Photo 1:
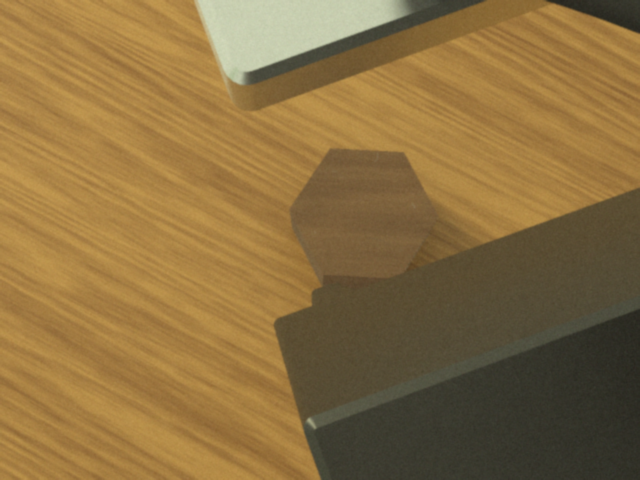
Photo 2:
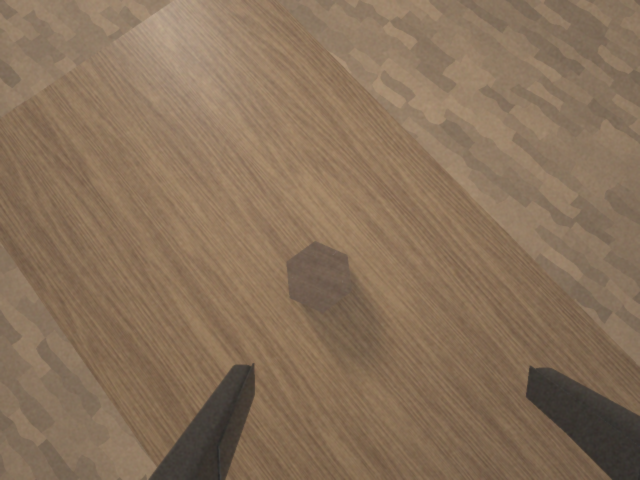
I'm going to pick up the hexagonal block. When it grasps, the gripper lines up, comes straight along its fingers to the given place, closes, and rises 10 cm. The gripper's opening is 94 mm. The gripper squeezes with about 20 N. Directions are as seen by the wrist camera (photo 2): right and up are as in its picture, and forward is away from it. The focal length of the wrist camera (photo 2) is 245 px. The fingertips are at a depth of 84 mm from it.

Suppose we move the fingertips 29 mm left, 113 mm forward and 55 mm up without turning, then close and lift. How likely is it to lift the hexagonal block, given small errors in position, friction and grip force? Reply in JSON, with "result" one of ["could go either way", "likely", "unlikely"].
{"result": "unlikely"}

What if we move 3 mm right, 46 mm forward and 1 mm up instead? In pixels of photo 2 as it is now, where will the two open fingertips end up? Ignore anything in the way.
[283, 327] and [459, 329]

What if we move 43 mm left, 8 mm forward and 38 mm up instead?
[145, 265] and [394, 268]

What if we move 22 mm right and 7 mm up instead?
[320, 358] and [592, 360]

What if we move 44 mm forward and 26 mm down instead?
[277, 380] and [456, 382]

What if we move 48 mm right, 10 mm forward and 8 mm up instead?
[386, 342] and [629, 344]

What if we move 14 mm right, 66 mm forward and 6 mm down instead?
[307, 327] and [459, 328]
